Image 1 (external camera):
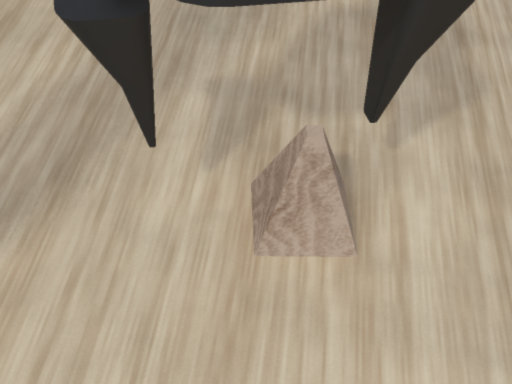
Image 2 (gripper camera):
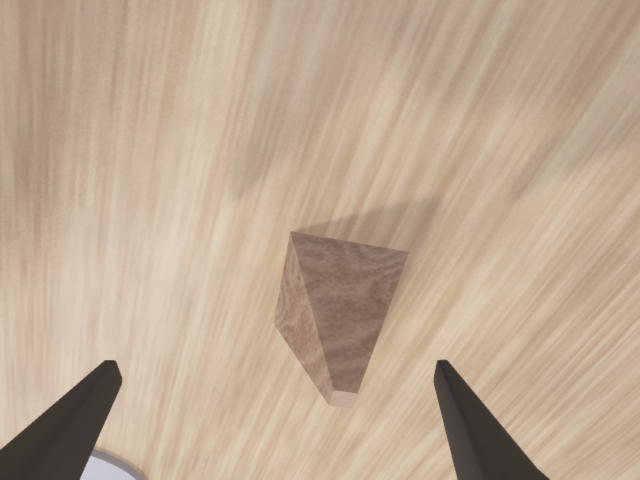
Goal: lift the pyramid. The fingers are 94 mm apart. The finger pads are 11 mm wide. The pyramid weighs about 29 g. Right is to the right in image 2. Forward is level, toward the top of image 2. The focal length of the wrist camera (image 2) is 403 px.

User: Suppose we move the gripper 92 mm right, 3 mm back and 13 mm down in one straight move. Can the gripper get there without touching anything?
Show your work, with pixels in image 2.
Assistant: Path of the gripper's tip: (276, 370) to (560, 346)
Height above the table: 51 mm to 37 mm
After 61 mm, a finger hits the pyramid at (319, 363).
Answer: No

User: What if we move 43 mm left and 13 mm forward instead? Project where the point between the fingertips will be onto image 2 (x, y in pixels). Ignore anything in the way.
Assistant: (121, 336)

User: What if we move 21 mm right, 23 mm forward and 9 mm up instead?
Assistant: (353, 332)

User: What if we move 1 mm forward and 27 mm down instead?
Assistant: (284, 307)

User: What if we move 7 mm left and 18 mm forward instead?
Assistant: (246, 325)

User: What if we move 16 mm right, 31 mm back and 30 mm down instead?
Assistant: (329, 364)

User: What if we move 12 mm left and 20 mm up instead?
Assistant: (222, 430)

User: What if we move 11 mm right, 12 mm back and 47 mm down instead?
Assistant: (315, 301)

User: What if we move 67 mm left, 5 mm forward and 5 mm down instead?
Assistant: (56, 344)
